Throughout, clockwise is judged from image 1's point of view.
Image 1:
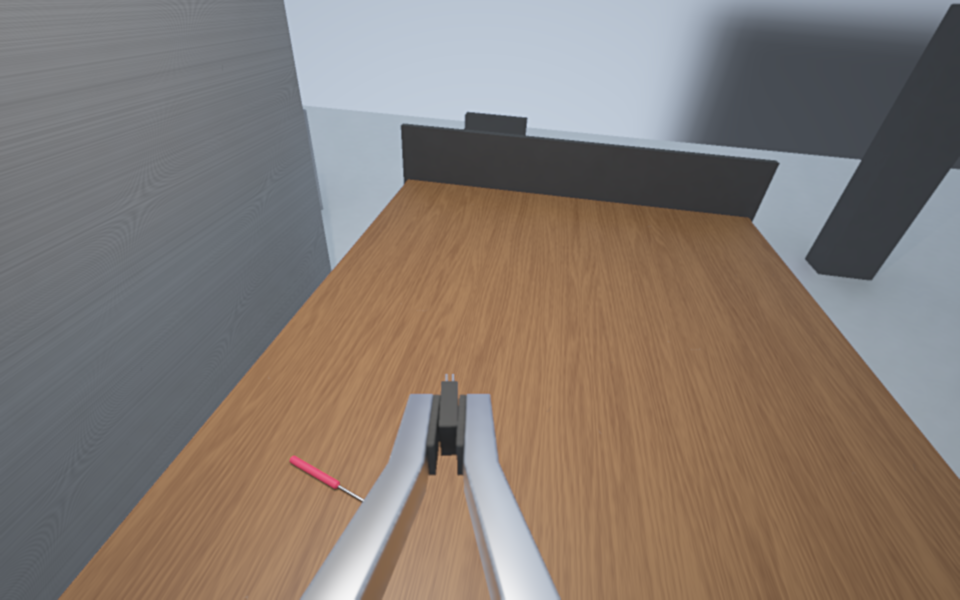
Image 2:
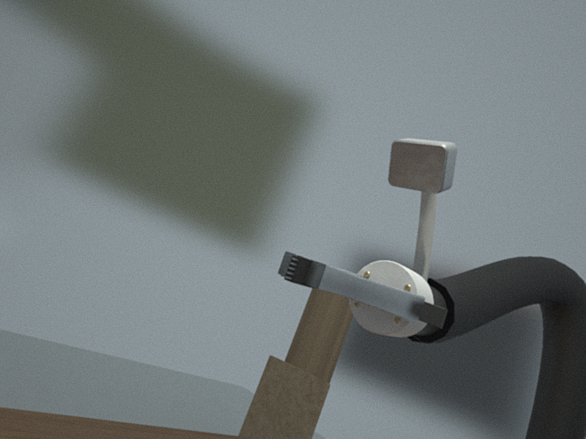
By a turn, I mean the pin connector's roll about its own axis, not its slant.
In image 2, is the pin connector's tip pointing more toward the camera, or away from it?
toward
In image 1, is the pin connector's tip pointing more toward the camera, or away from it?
away
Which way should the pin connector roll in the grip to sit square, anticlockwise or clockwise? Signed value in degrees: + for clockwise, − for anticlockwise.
0.0
